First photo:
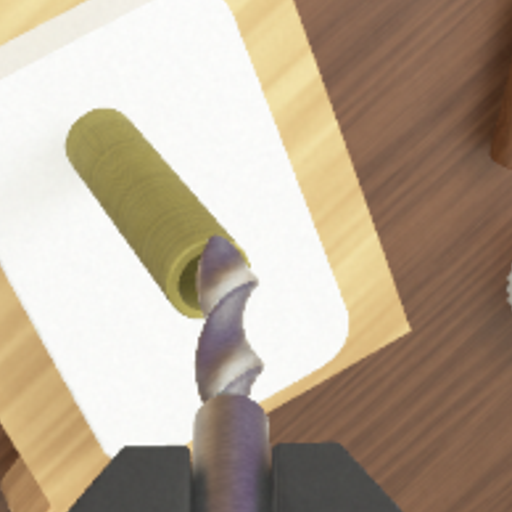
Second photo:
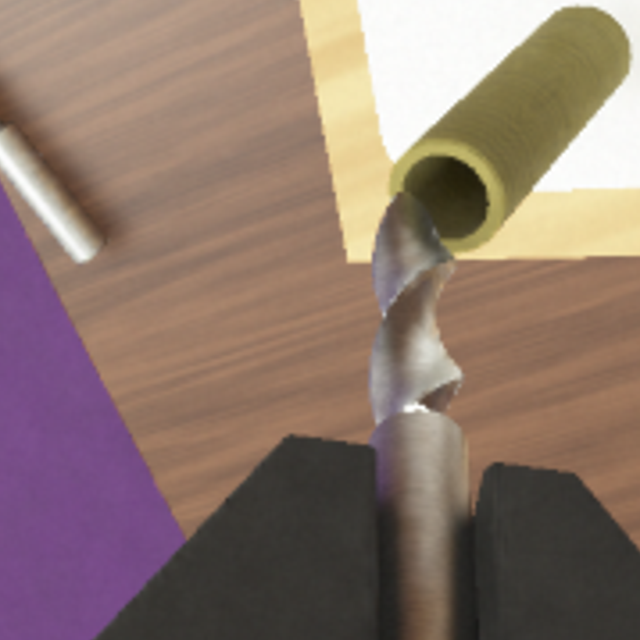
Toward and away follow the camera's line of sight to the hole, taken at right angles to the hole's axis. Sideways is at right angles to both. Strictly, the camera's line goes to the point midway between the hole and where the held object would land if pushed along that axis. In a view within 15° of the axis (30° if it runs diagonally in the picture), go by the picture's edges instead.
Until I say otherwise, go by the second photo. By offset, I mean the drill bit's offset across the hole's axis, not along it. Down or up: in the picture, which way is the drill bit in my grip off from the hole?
down

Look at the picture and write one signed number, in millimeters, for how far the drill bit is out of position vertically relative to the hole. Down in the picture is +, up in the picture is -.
+2.9 mm

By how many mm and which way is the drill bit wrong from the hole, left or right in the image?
2.8 mm left

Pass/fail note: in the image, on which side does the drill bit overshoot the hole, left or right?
Left

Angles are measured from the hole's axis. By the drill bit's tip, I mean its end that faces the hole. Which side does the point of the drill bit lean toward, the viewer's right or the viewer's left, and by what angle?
The viewer's left, 20°

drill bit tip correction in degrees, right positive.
20

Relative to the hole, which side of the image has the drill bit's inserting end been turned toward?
Left

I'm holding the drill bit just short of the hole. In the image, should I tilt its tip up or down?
Down

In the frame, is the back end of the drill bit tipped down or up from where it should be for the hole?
down

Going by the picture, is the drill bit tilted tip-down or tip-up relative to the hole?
tip-up
